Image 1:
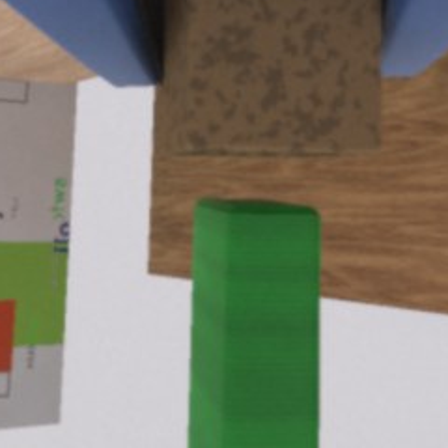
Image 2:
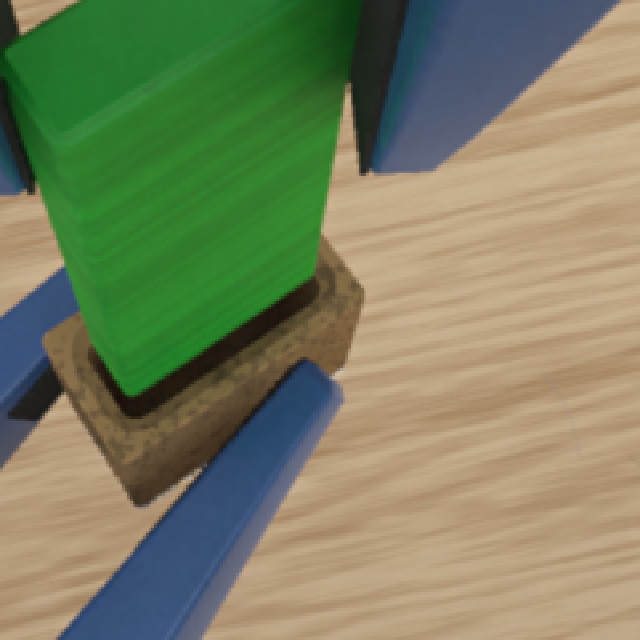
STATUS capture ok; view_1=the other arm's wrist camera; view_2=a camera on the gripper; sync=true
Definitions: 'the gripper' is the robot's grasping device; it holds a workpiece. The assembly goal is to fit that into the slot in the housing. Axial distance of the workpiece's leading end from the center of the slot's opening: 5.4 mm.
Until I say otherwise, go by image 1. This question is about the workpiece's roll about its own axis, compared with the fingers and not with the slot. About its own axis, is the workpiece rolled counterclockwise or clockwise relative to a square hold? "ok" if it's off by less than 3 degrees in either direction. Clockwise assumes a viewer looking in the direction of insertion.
Counterclockwise
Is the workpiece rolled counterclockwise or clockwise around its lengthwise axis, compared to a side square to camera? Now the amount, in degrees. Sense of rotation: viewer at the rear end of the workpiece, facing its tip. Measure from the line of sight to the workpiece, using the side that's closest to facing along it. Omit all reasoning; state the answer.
Clockwise, 11 degrees
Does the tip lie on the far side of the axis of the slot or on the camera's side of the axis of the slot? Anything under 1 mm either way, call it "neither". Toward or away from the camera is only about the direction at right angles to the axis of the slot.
neither
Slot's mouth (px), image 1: (251, 154)
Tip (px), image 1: (250, 201)
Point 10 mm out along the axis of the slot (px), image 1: (250, 242)
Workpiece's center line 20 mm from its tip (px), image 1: (247, 382)
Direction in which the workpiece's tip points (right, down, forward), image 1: [0.02, -0.98, 0.17]
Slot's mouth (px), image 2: (204, 316)
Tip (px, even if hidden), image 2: (203, 304)
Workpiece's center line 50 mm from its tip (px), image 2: (194, 156)
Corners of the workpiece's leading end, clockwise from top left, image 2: (95, 338), (272, 221), (309, 272), (131, 392)
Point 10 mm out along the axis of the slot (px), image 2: (202, 294)
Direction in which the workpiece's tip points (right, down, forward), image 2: [0.05, 0.44, 0.89]
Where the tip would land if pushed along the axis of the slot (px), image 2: (204, 316)
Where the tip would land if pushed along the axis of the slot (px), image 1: (251, 154)
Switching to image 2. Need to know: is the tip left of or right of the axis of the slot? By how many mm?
0.0 mm
